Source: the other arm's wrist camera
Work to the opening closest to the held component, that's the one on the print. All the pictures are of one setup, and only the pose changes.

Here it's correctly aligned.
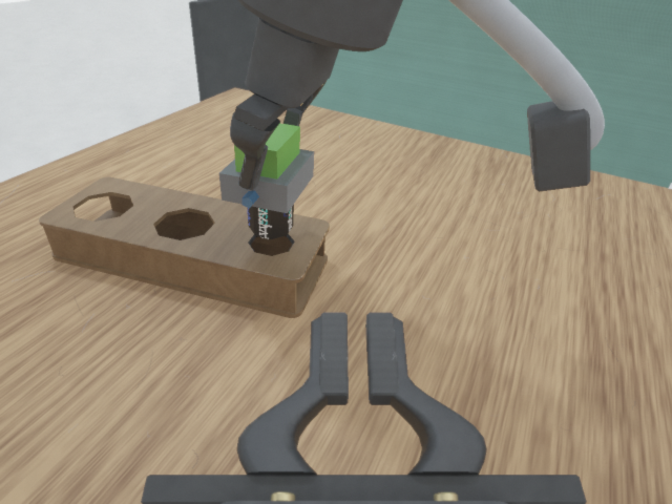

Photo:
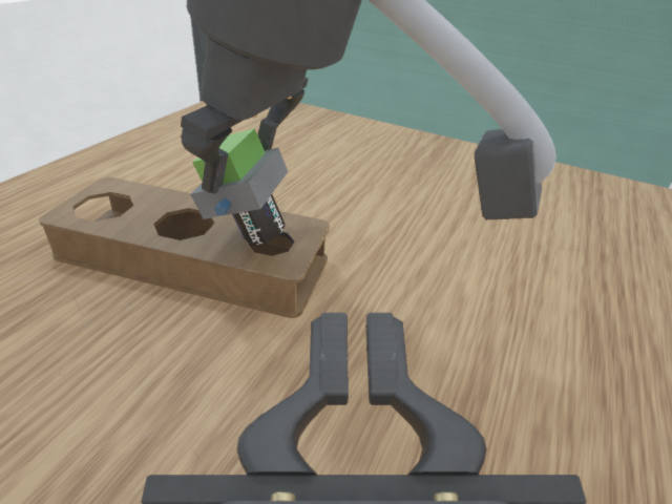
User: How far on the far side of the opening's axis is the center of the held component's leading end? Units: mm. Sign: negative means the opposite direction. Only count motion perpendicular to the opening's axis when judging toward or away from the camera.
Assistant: 1.7

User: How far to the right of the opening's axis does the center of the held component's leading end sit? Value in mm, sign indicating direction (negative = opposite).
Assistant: -3.6

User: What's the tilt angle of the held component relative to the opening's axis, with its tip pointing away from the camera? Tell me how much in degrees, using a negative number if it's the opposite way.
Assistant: -8
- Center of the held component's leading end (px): (265, 233)

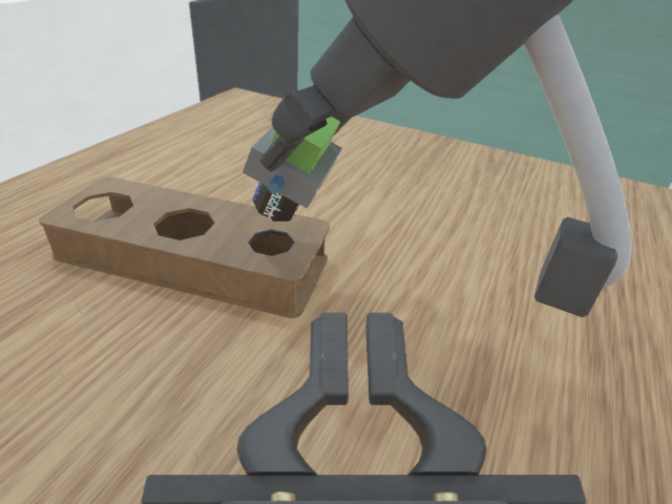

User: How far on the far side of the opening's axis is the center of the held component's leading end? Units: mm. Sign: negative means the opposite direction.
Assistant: -0.9

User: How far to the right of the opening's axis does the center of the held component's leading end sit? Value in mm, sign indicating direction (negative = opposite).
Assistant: 2.0

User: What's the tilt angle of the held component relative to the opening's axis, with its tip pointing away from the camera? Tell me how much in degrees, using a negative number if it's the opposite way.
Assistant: 10
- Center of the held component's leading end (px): (274, 207)

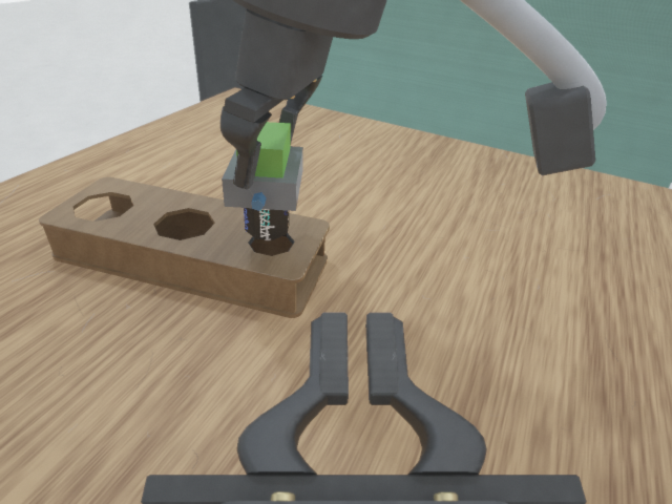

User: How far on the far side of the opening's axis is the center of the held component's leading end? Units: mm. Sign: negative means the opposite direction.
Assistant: -3.2

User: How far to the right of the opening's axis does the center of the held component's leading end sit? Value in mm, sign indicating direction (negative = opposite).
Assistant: -2.1

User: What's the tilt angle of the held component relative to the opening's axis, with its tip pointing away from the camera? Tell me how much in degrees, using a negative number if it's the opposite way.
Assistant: 0
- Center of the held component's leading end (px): (267, 228)

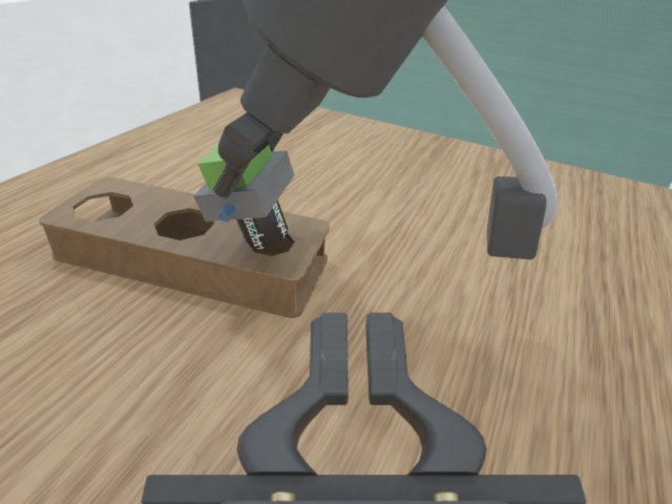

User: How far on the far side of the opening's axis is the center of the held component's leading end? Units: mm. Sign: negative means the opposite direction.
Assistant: -4.8

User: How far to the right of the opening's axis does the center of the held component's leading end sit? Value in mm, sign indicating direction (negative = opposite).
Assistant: -2.4

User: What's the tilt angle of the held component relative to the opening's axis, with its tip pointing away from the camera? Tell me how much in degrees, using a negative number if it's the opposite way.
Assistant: -4
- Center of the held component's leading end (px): (267, 236)

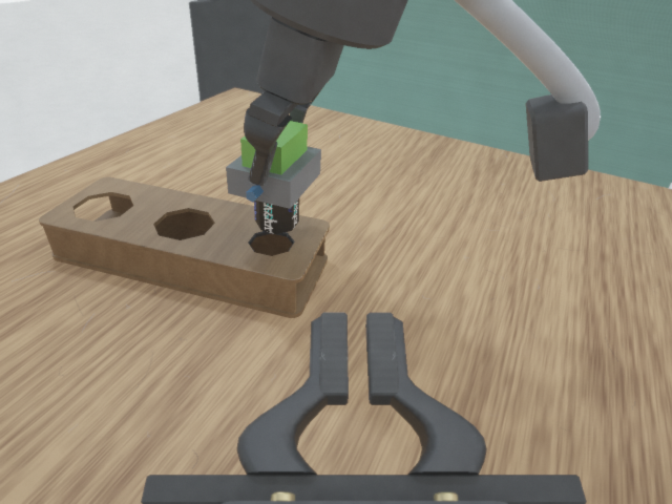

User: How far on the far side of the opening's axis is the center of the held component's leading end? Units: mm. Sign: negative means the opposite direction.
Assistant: 6.1

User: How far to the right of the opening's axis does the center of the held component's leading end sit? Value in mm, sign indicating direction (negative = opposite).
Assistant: 3.7

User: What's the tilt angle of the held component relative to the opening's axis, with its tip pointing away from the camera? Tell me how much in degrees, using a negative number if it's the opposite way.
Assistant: 0
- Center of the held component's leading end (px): (277, 222)

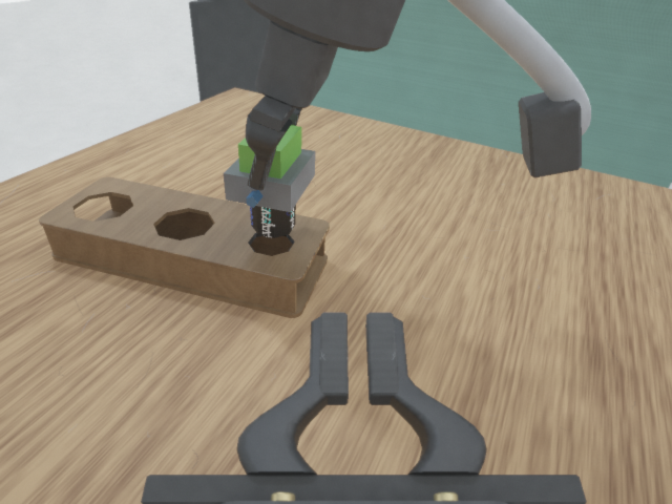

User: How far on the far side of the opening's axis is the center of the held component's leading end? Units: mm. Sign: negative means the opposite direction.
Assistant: 3.6

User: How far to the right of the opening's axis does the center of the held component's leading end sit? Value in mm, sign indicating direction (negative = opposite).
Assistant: 1.5

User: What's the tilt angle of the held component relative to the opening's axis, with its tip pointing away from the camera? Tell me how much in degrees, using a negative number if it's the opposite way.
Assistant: 0
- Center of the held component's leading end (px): (273, 226)
